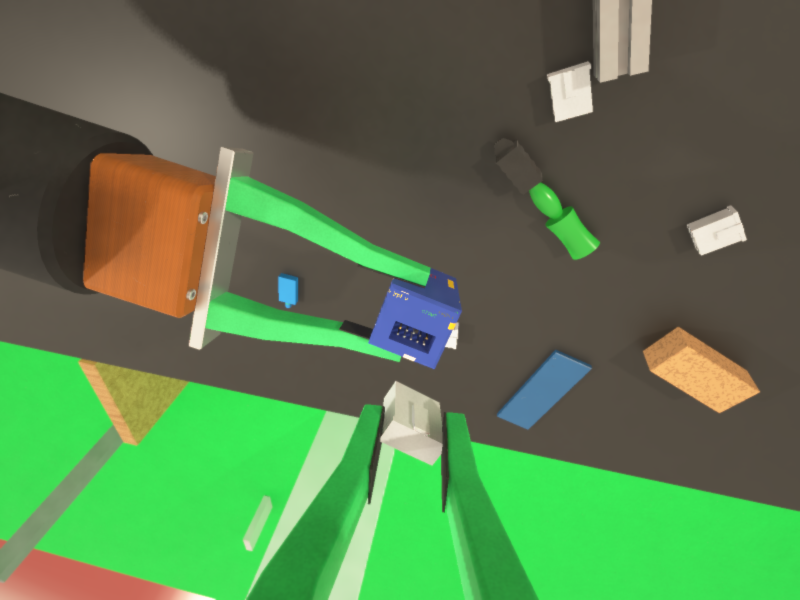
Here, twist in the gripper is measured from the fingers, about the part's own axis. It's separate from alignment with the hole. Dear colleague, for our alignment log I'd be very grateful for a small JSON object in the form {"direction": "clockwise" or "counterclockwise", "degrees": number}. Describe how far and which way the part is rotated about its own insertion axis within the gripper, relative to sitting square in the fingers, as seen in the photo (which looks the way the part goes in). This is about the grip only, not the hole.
{"direction": "clockwise", "degrees": 27}

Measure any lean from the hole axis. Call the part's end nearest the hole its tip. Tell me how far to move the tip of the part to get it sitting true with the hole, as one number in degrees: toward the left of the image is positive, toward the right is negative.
-4°

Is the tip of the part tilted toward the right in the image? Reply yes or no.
no

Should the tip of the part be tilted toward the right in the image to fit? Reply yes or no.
yes

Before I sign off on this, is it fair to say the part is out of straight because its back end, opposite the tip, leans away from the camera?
Yes

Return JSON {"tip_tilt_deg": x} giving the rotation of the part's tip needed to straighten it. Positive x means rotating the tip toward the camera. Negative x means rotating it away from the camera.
{"tip_tilt_deg": -4}

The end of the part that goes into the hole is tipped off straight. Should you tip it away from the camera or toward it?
away

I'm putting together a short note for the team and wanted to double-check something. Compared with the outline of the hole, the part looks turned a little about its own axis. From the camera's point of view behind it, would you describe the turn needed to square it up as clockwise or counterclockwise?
Counterclockwise

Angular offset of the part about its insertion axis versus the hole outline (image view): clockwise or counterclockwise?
clockwise

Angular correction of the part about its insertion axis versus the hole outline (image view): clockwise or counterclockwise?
counterclockwise

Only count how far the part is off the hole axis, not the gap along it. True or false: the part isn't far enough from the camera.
False

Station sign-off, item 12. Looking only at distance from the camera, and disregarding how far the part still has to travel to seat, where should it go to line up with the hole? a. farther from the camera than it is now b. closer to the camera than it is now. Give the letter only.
b

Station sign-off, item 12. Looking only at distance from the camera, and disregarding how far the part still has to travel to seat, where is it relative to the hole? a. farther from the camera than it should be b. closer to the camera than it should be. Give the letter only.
a

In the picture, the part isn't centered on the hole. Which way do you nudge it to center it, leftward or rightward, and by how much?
Leftward, 3 mm

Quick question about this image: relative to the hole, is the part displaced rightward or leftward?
It's displaced rightward.

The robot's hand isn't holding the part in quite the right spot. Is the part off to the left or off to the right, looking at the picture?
It's off to the right.
